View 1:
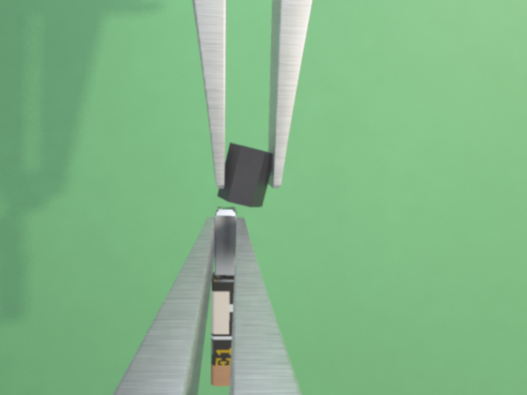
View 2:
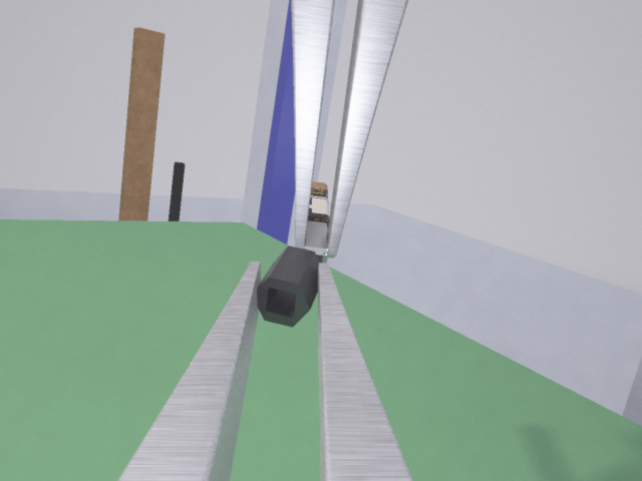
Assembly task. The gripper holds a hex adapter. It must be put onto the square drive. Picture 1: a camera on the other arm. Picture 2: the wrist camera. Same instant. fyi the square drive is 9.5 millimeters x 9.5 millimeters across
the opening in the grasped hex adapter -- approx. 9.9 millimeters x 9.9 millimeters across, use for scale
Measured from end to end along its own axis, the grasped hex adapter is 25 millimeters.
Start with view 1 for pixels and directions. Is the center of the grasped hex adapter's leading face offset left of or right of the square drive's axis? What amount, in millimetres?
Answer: 6 mm right
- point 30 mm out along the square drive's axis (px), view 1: (226, 139)
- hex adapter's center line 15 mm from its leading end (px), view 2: (288, 288)
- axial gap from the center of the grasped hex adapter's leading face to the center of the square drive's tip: 2 mm
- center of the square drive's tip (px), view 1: (226, 208)
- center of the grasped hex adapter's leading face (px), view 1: (239, 201)

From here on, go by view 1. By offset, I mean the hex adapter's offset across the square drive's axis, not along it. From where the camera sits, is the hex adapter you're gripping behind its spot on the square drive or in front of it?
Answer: Behind

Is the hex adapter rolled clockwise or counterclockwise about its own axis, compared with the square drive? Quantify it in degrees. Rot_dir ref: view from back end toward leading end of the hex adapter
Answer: 0°
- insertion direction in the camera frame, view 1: [-0.03, 0.98, 0.20]
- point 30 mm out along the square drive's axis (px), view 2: (315, 300)
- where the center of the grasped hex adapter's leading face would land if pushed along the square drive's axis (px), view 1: (239, 207)
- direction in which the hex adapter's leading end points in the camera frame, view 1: [-0.24, 0.96, 0.11]
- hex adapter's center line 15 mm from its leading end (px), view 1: (247, 169)
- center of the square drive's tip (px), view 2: (315, 260)
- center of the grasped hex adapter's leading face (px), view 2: (299, 268)

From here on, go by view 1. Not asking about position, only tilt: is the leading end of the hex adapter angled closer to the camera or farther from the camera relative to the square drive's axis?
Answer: closer
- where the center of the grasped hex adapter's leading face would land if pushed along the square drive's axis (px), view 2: (299, 265)

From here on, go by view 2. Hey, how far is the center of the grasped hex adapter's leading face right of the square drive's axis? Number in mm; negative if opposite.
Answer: -6

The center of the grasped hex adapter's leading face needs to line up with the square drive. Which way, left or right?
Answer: right
